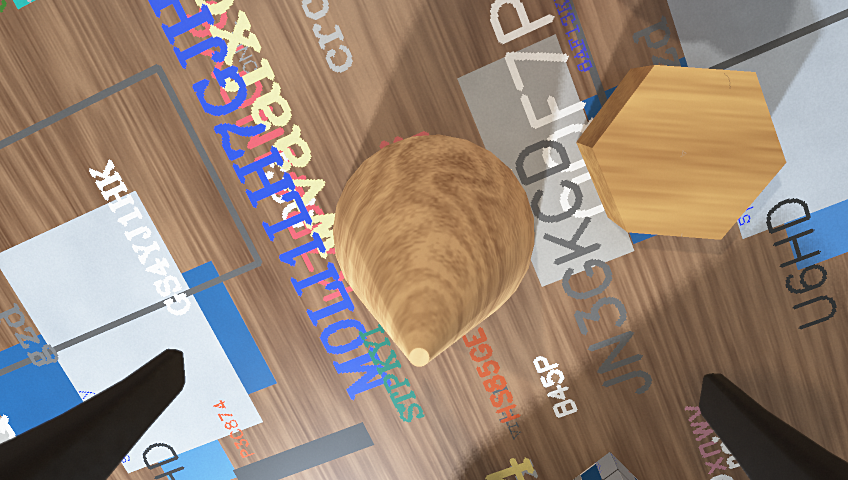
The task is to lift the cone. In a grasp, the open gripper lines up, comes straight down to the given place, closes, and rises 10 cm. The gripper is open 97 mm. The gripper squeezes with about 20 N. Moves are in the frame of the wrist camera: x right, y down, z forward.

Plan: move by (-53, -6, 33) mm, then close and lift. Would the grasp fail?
Yes

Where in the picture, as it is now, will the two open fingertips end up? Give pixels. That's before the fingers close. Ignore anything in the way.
(27, 312) and (417, 329)
